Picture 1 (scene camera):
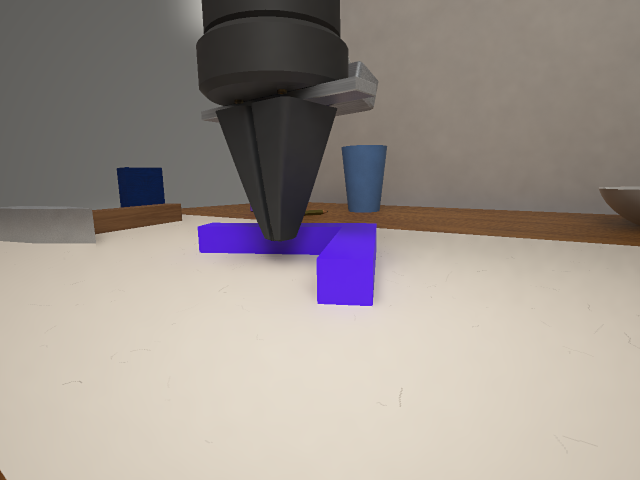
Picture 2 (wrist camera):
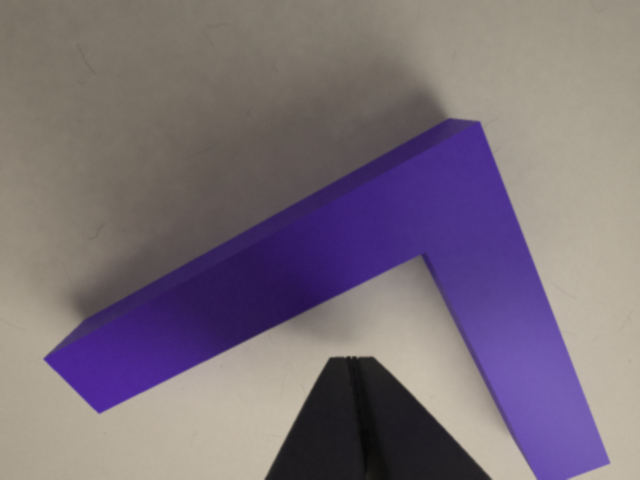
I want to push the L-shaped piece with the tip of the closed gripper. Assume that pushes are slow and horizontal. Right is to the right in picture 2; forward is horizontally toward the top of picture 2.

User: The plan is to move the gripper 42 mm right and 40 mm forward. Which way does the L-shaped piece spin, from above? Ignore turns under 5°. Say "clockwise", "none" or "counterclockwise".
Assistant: counterclockwise

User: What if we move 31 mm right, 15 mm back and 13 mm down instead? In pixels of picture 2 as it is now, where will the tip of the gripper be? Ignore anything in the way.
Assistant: [435, 383]
